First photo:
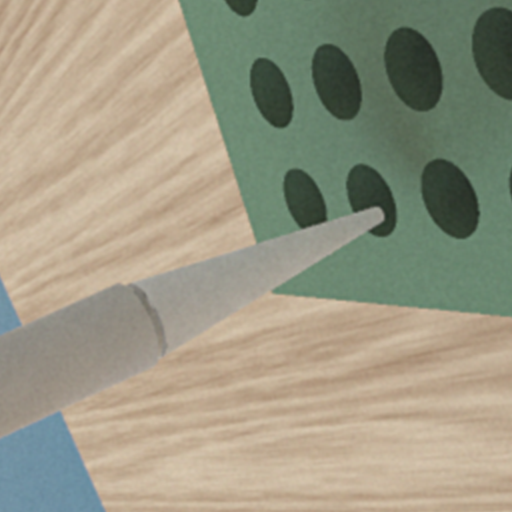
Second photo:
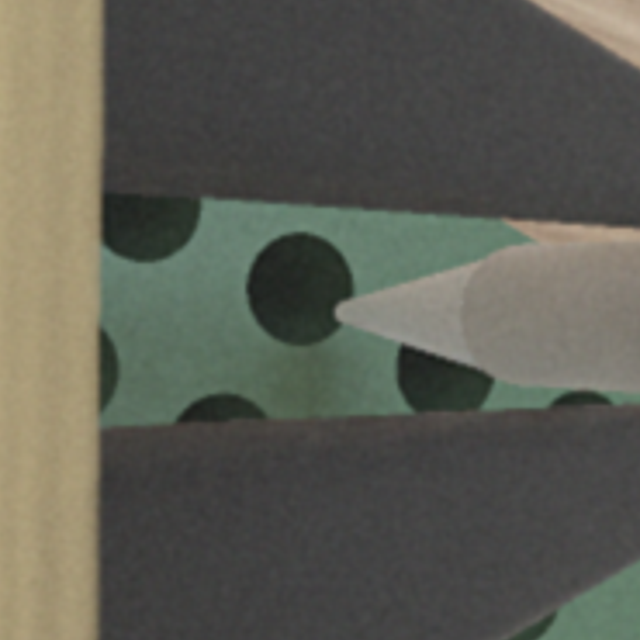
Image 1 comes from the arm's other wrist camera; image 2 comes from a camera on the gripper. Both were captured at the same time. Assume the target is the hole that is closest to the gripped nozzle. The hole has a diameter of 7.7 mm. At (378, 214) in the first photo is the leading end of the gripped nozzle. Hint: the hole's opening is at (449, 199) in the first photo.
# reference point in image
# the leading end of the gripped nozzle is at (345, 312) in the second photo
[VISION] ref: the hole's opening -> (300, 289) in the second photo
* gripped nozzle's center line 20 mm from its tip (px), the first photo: (186, 302)
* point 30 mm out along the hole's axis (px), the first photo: (159, 331)
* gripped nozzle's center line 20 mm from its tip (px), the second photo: (482, 314)
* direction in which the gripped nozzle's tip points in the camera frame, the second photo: [-0.56, -0.01, 0.83]
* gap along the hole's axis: 6.4 mm
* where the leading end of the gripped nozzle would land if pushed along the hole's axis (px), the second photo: (307, 312)
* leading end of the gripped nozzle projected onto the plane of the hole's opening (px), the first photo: (437, 187)
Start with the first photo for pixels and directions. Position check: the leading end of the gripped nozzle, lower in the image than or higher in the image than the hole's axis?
higher
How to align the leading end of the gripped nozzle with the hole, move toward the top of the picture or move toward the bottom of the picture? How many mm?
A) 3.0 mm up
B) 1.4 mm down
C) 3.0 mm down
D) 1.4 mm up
B
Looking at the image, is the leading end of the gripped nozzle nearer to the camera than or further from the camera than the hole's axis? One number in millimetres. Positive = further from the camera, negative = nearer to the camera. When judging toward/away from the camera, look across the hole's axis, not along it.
0.8
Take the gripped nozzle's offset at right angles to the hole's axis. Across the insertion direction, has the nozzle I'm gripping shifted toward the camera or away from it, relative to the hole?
It has shifted away from the camera.
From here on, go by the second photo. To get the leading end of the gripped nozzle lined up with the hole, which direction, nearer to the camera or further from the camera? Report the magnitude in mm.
0.5 mm nearer
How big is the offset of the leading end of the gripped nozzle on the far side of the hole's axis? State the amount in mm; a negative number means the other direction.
0.5
